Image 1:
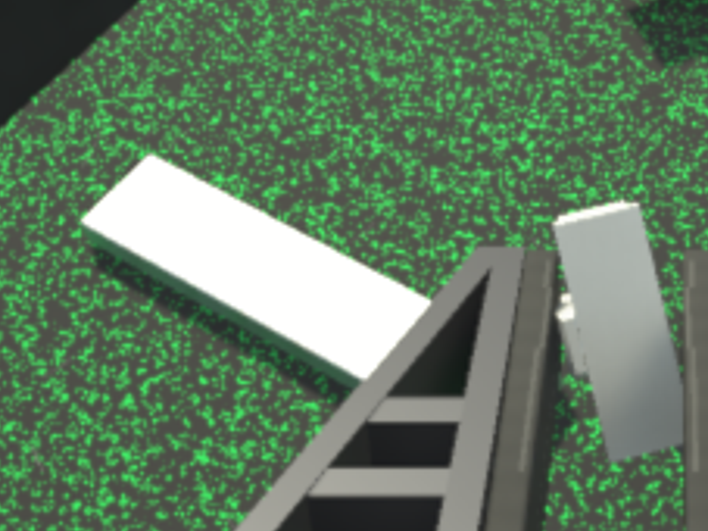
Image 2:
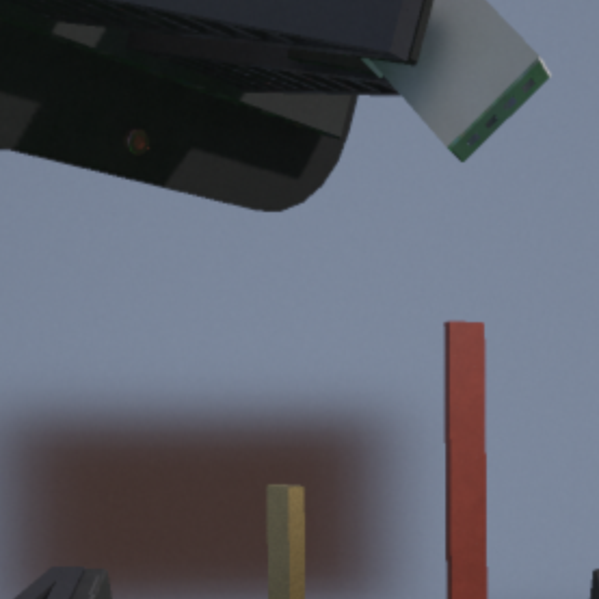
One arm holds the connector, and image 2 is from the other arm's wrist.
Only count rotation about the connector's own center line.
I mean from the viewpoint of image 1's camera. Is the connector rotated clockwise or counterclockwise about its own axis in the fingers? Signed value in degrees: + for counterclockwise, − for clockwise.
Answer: 14
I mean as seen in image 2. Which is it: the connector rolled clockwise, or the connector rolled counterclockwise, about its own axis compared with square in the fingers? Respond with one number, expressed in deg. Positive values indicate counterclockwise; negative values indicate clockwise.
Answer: -14
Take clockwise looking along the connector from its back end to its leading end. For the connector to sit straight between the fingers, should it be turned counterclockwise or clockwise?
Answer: Clockwise
